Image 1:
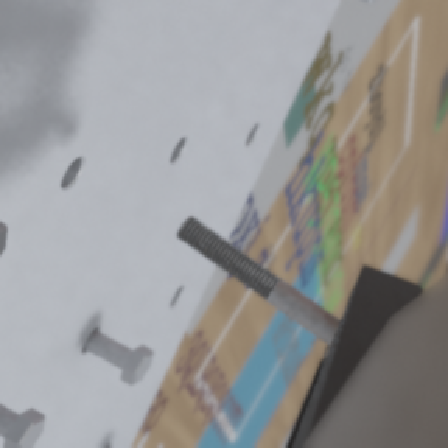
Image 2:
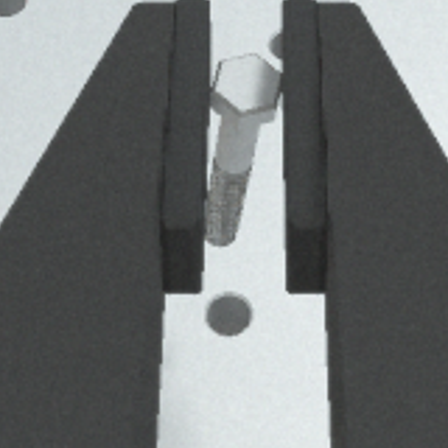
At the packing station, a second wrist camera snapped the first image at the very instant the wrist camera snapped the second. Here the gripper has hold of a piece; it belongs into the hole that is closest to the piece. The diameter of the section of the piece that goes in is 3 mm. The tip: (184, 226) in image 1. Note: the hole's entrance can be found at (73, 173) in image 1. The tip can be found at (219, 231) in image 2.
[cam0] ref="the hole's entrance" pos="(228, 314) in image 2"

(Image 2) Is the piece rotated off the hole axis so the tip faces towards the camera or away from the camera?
Away
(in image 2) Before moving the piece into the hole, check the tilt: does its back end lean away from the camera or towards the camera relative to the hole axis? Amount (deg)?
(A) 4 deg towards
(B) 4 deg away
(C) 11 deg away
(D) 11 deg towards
A
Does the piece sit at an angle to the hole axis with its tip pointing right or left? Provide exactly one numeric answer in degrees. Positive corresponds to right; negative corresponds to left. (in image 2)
-6
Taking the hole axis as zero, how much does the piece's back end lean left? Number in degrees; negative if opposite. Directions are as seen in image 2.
-6
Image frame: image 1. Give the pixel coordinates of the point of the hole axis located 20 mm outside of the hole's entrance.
(230, 256)
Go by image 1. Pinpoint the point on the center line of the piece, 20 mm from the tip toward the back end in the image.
(332, 331)
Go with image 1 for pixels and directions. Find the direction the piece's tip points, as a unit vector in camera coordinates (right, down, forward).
[-0.83, -0.55, 0.14]
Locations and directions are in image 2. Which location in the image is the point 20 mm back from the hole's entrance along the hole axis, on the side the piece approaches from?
(225, 194)
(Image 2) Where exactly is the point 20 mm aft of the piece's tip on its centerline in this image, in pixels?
(244, 104)
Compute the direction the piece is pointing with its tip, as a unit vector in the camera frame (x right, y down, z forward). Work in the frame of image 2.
[-0.11, 0.57, 0.82]
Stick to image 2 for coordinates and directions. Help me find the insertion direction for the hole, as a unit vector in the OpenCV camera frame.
[0.00, 0.62, 0.78]
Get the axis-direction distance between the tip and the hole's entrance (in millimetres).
13.9 mm
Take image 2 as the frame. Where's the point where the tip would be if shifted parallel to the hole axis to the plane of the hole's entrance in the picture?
(222, 311)
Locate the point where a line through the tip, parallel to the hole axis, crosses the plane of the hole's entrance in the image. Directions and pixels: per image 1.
(75, 168)
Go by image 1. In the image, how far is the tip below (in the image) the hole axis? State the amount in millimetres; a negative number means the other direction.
-0.6
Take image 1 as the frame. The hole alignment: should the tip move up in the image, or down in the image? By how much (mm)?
Down, 0.6 mm
